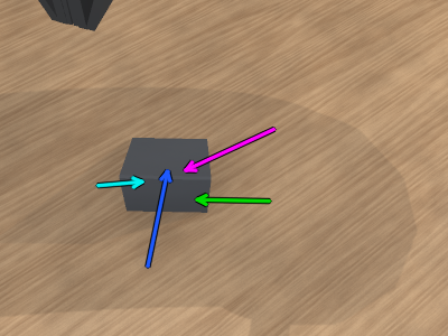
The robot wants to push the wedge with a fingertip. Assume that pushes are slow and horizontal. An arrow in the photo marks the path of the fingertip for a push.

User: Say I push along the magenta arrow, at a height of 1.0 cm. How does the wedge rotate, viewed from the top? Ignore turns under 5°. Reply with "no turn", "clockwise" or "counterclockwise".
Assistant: no turn
